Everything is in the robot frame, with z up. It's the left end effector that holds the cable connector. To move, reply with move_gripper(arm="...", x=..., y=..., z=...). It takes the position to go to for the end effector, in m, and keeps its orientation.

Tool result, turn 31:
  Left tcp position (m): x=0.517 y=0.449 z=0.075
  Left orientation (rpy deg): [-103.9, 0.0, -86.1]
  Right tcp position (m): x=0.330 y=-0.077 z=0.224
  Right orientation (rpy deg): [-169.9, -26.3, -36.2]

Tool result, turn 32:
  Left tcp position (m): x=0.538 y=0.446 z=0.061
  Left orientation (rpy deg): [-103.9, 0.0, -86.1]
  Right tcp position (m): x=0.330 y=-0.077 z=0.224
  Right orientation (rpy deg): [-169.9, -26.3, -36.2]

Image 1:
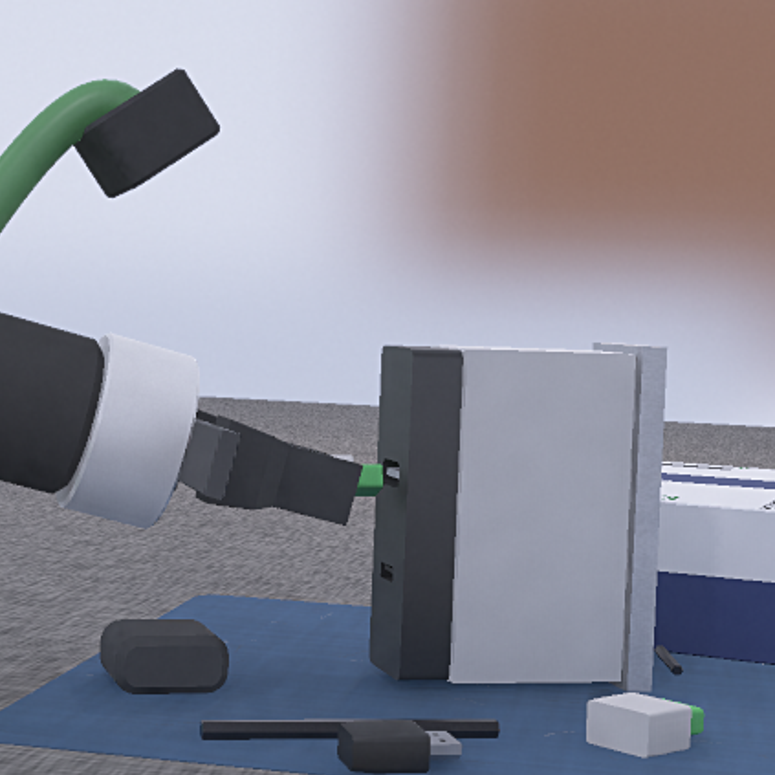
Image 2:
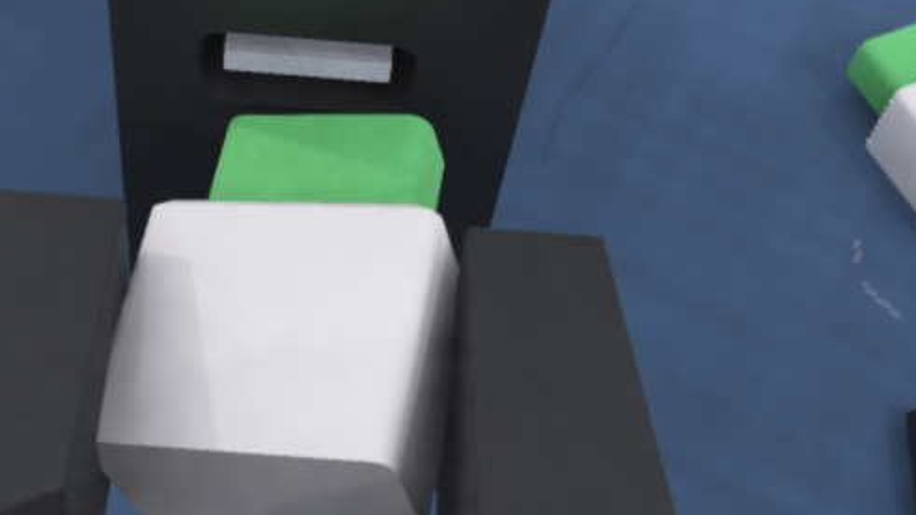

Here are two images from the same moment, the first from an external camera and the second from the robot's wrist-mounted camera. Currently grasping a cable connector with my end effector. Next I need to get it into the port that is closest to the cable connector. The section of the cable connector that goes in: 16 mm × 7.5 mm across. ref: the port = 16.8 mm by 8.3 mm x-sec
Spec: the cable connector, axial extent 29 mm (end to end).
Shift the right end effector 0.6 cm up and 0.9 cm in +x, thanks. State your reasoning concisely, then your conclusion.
Now at x=0.330 y=-0.077 z=0.224
Move by x=0.009 y=0.000 z=0.006
x: 0.330 + 0.009 = 0.339
y: -0.077 + 0.000 = -0.077
z: 0.224 + 0.006 = 0.230
Answer: move_gripper(arm="right", x=0.339, y=-0.077, z=0.230)
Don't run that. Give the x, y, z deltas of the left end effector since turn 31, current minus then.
x=0.021 y=-0.003 z=-0.014
